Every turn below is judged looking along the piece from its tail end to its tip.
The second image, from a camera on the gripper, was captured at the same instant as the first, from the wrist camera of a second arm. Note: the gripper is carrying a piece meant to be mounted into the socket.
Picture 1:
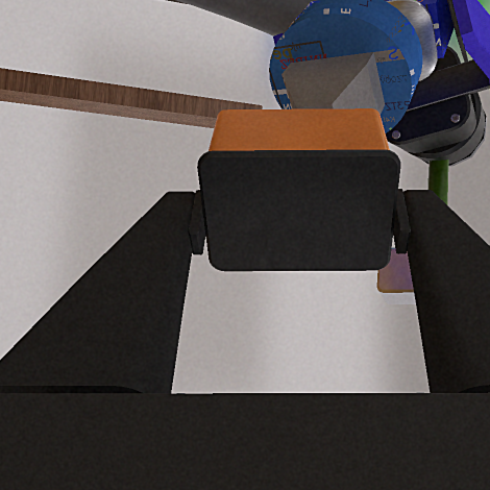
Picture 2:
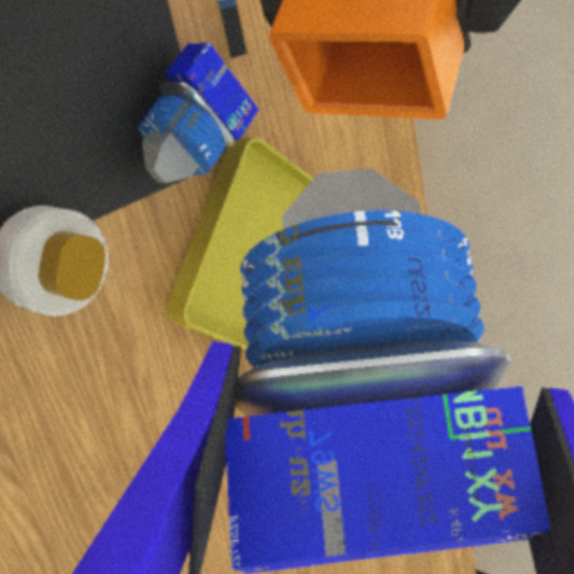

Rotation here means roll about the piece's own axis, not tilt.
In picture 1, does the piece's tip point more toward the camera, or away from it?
toward
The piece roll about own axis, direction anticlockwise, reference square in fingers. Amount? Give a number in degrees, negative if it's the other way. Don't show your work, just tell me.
7.0
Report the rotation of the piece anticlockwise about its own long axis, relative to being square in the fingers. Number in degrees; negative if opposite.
7.0
